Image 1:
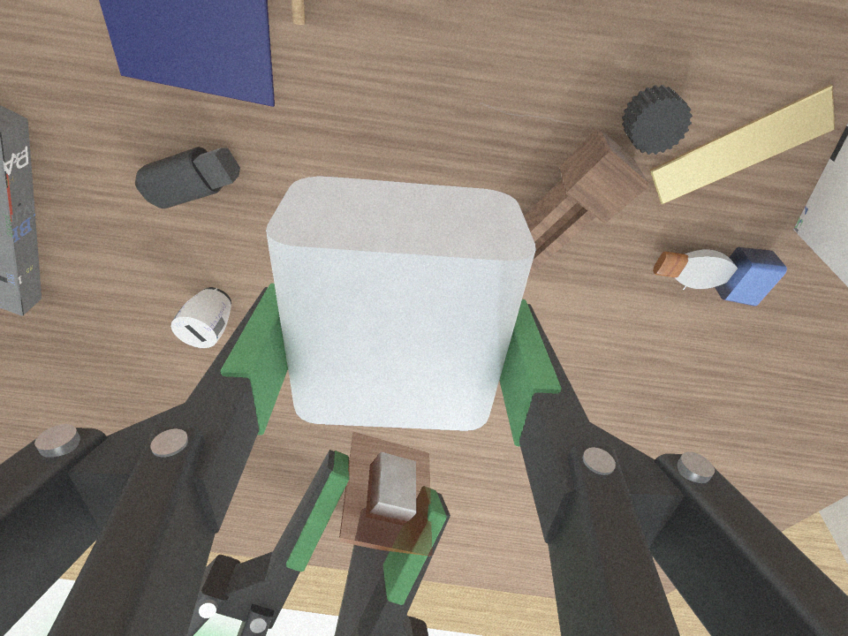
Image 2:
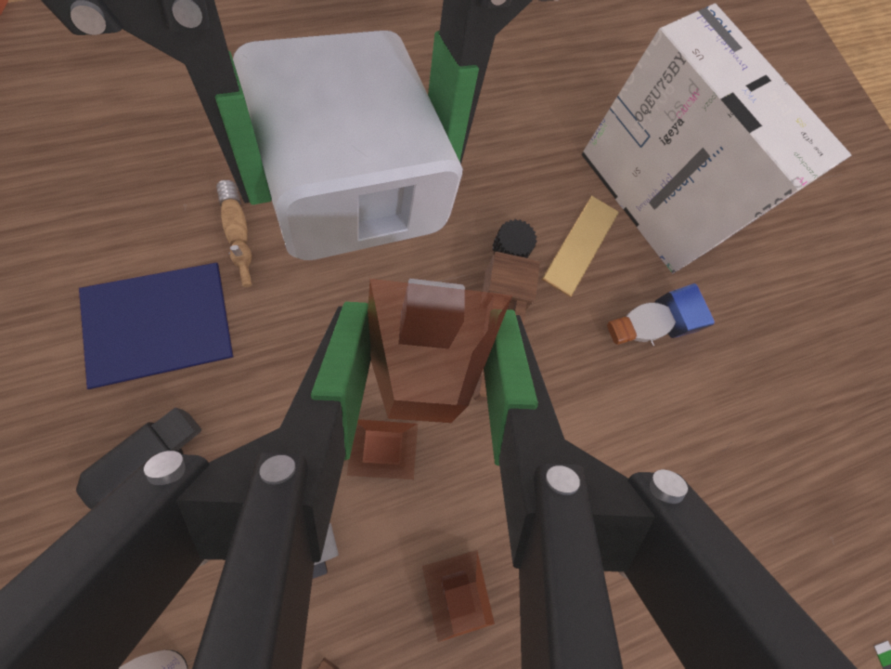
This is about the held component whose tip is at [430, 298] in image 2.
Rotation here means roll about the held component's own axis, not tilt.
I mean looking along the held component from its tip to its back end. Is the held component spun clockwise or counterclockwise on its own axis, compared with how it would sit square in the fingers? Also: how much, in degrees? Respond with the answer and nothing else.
8° counterclockwise
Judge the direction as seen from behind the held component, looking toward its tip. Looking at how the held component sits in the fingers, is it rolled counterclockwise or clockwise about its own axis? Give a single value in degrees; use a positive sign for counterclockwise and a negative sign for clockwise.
-8
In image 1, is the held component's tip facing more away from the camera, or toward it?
toward
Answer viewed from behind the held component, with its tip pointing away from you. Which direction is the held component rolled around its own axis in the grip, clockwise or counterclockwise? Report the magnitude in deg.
8° clockwise
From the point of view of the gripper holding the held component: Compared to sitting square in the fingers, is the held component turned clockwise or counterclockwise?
clockwise
